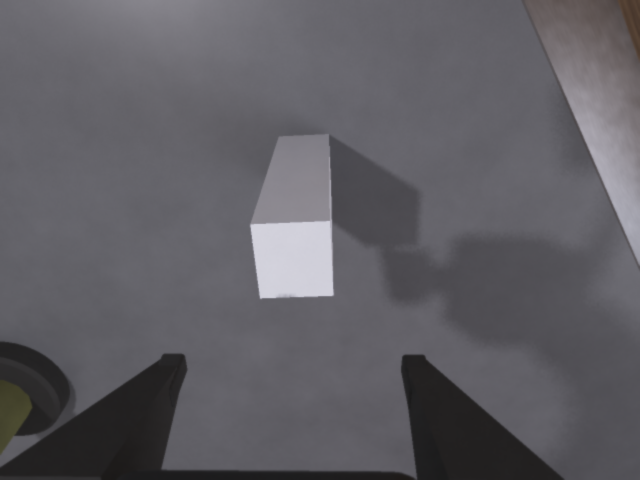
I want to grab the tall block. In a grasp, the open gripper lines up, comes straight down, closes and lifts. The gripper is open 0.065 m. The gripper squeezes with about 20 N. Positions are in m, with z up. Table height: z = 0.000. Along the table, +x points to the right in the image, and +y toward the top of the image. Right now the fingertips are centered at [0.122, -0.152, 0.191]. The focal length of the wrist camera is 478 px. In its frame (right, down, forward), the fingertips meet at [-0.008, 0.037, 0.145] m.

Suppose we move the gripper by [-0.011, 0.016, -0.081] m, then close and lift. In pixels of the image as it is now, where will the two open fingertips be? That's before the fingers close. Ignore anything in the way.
[203, 206] and [352, 206]

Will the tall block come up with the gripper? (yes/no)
yes

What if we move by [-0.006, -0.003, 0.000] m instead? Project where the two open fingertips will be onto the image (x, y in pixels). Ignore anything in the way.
[168, 367] and [380, 368]
